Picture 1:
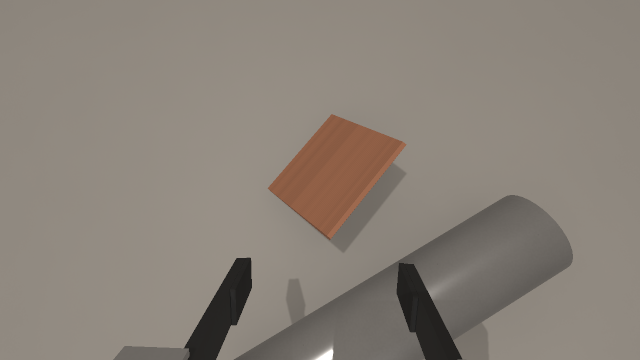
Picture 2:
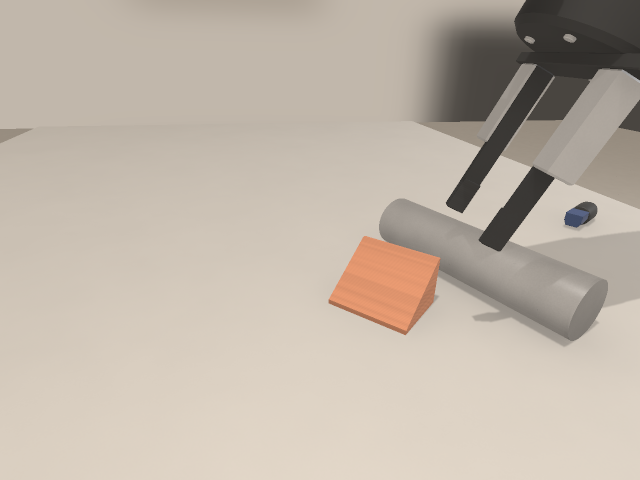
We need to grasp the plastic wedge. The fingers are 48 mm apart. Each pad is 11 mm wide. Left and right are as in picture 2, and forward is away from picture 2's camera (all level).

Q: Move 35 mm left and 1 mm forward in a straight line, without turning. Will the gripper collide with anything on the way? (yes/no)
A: no
